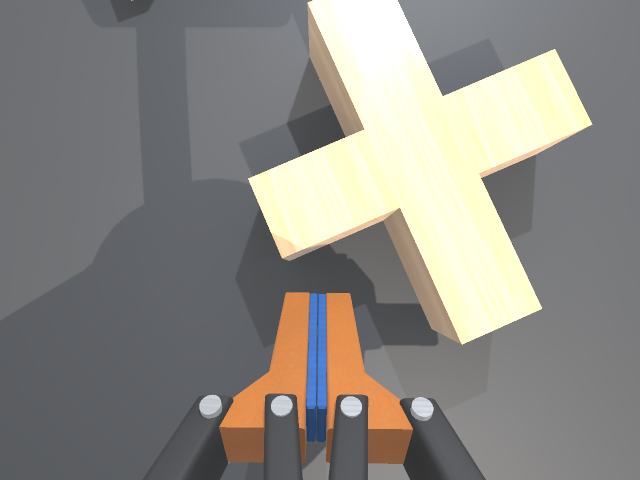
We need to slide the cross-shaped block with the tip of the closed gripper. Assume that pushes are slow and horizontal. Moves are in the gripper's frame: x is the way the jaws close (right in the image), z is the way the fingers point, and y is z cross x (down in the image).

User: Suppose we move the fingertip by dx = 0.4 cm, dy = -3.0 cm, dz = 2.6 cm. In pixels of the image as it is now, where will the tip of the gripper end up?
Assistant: [332, 181]

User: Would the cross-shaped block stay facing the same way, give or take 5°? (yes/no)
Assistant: no
